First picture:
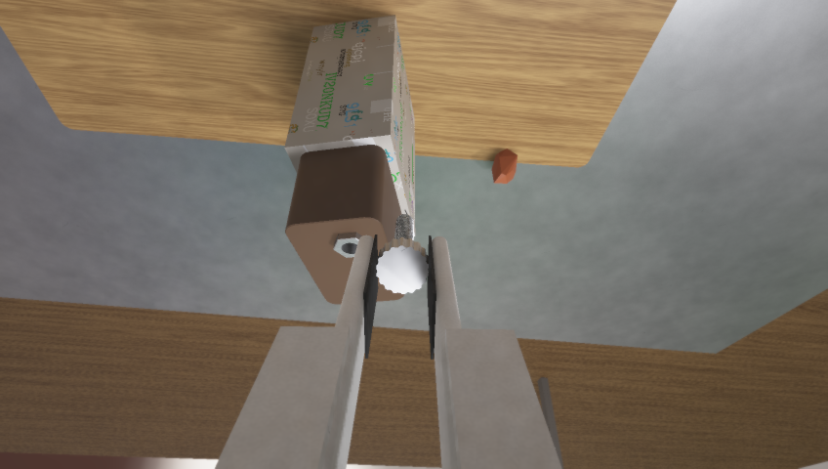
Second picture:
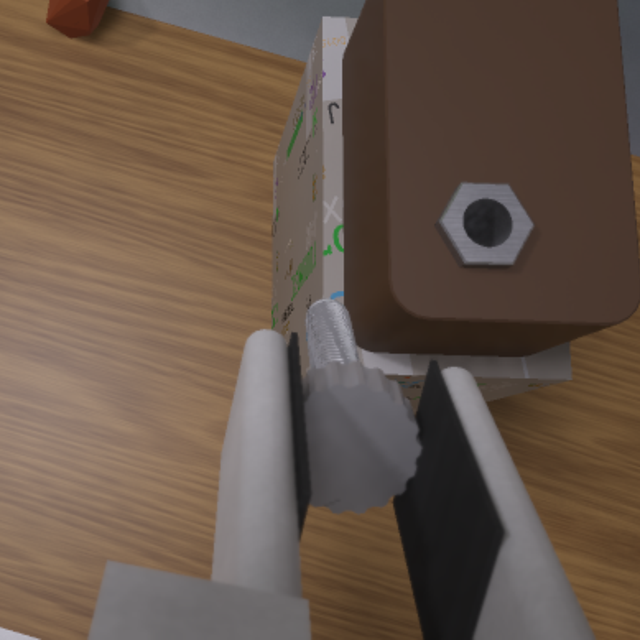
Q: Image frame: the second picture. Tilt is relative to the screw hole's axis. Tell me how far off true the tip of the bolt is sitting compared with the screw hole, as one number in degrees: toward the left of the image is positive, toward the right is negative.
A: -5°

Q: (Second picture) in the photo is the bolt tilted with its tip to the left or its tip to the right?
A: right

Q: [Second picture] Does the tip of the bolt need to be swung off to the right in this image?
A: No.

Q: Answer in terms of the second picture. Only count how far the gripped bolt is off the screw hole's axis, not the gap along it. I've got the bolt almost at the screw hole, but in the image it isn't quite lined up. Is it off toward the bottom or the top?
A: bottom

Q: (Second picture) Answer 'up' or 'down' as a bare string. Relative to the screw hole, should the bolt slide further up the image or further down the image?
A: up

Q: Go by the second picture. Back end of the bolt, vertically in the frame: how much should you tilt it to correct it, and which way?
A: 30°, up

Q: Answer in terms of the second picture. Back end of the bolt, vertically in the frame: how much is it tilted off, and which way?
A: 30°, down

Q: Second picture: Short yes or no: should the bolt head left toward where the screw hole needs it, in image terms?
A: No

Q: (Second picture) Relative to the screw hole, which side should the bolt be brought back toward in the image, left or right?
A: Right
